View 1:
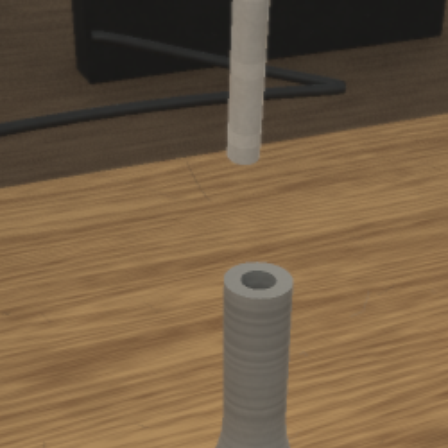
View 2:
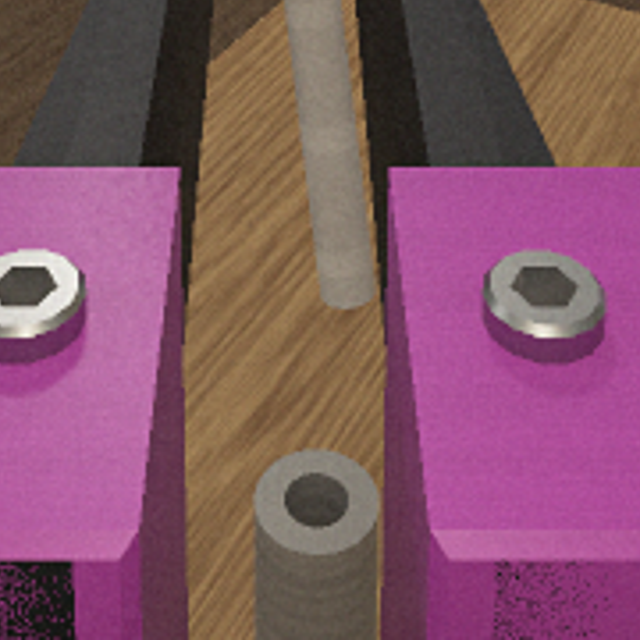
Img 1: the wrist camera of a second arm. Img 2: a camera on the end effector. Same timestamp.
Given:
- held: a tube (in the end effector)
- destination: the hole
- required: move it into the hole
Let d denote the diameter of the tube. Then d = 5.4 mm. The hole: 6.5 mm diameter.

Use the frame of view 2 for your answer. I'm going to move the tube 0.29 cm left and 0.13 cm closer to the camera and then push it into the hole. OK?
No. Swing the tube's top 7° right and 7° closer to the camera, pivoting on its tip. Then make that move, and guide it straight in.
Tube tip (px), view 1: [243, 155]
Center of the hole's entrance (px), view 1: [258, 280]
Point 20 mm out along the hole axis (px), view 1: [261, 174]
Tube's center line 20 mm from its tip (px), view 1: [249, 42]
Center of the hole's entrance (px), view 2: [316, 499]
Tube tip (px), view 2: [348, 291]
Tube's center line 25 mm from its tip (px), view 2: [317, 45]
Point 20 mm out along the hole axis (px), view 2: [317, 327]
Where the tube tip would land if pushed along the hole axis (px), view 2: [345, 490]
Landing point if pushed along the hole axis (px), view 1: [241, 277]

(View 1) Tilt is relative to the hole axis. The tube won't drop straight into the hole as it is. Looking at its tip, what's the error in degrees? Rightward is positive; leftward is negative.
-2°

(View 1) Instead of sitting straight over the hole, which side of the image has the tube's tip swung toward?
Left
